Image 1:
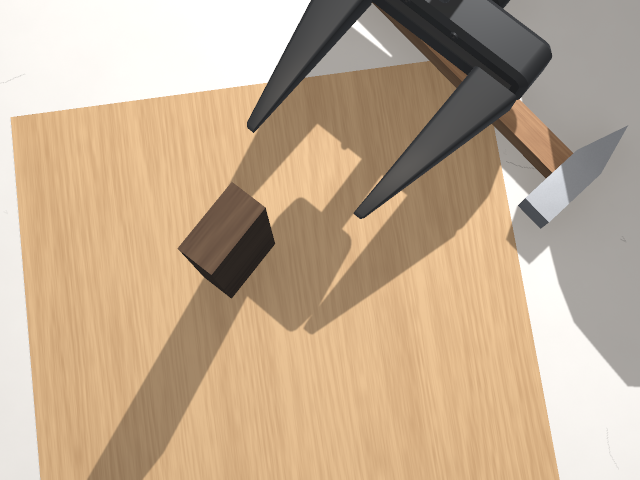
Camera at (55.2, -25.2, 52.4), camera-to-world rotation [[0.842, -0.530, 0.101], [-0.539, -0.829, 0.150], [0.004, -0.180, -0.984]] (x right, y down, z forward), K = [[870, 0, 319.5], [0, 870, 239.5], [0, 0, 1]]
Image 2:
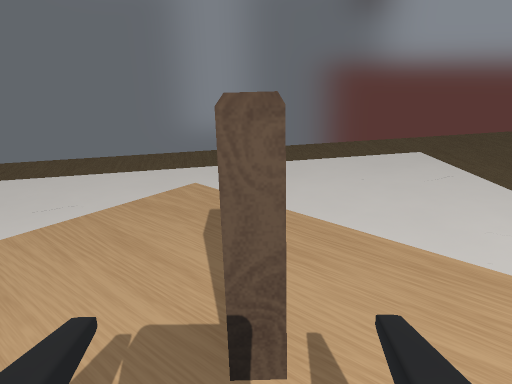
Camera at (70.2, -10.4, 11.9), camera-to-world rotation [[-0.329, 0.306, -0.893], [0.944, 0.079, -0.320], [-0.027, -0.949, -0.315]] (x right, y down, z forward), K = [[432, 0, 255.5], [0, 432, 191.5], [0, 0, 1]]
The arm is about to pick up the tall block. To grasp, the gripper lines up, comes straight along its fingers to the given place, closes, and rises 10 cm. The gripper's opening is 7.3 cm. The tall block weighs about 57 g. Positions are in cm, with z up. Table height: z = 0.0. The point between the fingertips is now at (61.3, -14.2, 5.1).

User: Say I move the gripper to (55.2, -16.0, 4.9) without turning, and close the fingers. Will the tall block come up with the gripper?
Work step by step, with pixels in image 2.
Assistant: Open fingertips: (162, 233) and (343, 230)
Their height above the table: 4.9 cm
Way in: clear.
The fingers overlap it by 2.8 cm from their tips.
Width at the pads: 2.1 cm
Once gripped, the pads press on it head-on.
Weight: about 57 g
Center of mass: (254, 232)
The pads can hold that.
Answer: Yes

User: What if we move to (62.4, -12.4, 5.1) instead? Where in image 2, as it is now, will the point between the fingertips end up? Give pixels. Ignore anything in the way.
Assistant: (291, 363)

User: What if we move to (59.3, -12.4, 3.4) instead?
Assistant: (317, 343)

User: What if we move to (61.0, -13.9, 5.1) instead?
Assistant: (250, 316)

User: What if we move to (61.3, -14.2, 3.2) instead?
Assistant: (237, 381)
